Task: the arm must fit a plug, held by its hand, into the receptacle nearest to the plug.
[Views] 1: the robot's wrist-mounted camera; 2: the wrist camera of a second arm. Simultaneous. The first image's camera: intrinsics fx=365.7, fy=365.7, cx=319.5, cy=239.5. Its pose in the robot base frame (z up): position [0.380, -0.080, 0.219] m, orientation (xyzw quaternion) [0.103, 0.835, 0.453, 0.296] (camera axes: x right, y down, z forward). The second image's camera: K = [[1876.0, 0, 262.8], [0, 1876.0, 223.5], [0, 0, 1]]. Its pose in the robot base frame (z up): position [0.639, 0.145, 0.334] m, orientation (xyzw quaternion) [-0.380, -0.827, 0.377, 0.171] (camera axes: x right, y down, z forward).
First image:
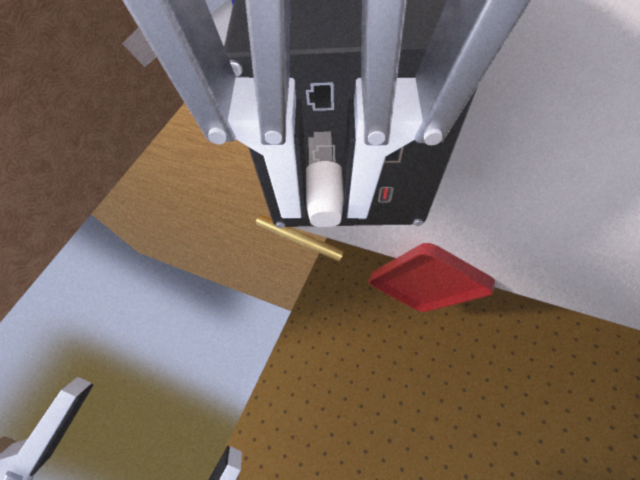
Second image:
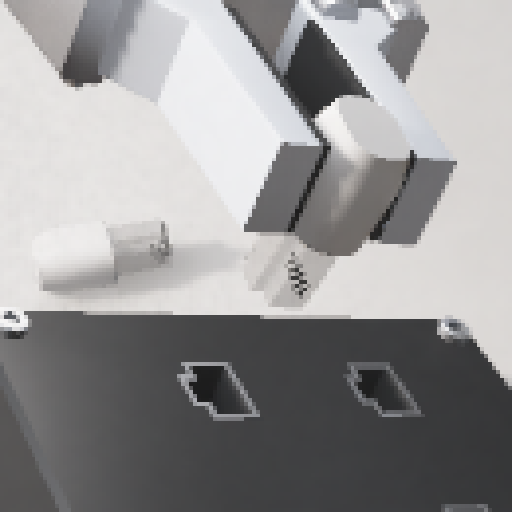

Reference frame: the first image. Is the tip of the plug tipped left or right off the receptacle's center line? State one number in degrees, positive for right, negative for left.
-2.6
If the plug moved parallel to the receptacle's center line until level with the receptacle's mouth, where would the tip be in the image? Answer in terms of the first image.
(322, 98)
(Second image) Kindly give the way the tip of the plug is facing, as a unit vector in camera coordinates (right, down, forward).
[-0.44, 0.71, 0.56]
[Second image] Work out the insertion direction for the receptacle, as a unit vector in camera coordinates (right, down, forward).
[-0.35, 0.80, 0.49]
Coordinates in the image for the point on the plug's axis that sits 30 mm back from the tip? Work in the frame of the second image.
(359, 149)
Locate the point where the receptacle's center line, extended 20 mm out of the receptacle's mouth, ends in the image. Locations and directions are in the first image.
(322, 131)
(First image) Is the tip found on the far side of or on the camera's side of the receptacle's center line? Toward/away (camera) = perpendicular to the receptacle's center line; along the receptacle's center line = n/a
far side
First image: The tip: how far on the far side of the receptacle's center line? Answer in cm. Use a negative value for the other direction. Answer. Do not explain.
0.10
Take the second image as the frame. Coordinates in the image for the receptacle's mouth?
(221, 390)
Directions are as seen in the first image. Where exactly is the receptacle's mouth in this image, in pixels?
(322, 97)
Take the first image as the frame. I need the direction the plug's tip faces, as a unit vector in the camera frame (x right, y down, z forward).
[-0.03, -0.94, 0.35]
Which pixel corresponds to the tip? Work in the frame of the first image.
(322, 140)
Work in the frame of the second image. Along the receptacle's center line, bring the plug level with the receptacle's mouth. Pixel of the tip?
(223, 394)
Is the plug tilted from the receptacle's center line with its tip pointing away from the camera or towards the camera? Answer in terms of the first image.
towards
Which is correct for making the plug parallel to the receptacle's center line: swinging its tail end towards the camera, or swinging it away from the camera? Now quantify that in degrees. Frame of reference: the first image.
towards, 7.8°
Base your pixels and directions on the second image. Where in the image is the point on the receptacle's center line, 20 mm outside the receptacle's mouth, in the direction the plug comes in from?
(262, 298)
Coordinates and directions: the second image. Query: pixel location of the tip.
(273, 283)
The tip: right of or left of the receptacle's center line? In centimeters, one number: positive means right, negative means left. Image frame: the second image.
0.06
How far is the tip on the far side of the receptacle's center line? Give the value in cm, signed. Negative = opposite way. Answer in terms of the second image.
-0.07
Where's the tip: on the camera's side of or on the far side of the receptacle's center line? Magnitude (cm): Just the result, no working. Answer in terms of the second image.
camera's side, 0.07 cm
